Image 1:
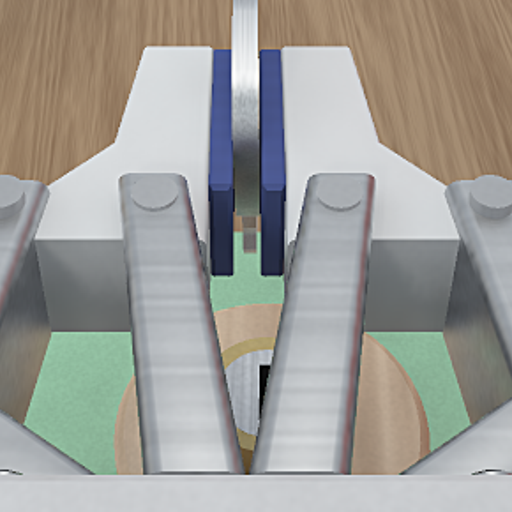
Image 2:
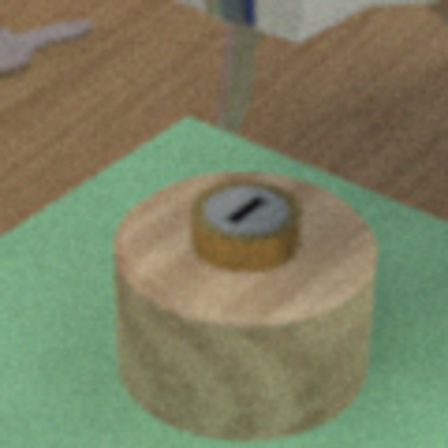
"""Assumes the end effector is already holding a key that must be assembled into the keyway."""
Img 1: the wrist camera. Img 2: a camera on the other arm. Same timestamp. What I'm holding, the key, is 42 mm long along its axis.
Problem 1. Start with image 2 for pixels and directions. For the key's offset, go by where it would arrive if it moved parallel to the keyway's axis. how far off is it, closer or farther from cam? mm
closer, 8.7 mm

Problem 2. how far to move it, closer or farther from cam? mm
farther, 8.7 mm

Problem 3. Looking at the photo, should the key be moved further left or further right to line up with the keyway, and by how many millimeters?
Further right, 2.9 mm

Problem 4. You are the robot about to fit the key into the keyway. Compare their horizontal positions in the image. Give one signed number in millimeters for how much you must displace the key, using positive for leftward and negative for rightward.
-2.9 mm

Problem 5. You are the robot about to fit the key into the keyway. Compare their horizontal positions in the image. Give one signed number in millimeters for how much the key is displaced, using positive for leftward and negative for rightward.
+2.9 mm

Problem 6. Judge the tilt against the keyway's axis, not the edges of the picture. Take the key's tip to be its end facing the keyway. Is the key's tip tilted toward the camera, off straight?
Yes.

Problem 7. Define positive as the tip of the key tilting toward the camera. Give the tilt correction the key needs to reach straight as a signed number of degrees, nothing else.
-8

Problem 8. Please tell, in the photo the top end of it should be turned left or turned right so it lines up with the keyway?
left
